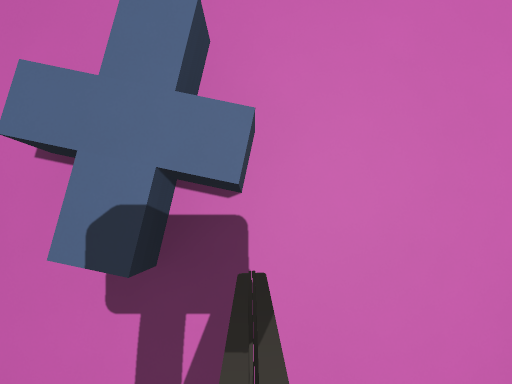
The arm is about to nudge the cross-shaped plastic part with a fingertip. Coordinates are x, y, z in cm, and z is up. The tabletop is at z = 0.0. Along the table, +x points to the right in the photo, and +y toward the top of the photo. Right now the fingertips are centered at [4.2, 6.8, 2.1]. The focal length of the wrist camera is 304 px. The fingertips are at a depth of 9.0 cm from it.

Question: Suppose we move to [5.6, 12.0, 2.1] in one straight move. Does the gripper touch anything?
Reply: No.

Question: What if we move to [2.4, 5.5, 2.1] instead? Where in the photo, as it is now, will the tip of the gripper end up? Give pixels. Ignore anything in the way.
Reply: [189, 328]

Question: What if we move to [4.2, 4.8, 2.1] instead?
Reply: [253, 353]

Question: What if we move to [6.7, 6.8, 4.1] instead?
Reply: [360, 300]
